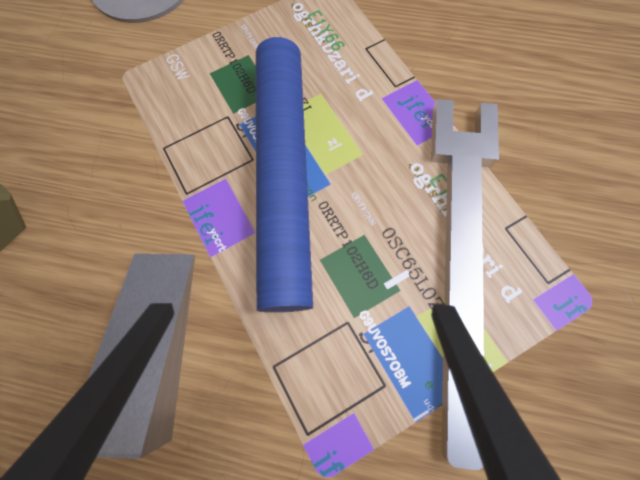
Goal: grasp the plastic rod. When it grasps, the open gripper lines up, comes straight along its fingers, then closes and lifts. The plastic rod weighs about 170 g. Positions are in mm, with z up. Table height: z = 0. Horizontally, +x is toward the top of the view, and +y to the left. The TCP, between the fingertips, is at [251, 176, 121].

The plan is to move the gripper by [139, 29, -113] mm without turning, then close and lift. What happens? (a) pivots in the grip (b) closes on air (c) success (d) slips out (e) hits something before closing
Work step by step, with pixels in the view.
Open fingertips: [220, 137] and [334, 136]
Their height above the table: 8 mm
Way in: clear.
The fingers overlap it by 40 mm from their tips.
Width at the pads: 35 mm
Once gripped, the pads press on it about 5° from head-on.
Weight: about 170 g
Center of mass: [281, 168]
The pads can hold that.
Answer: c

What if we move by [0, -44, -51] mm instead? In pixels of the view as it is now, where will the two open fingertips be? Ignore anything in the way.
[311, 319] and [498, 321]

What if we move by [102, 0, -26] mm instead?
[220, 102] and [397, 100]

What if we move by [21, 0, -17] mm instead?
[197, 258] and [415, 258]

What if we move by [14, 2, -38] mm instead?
[207, 286] and [400, 287]
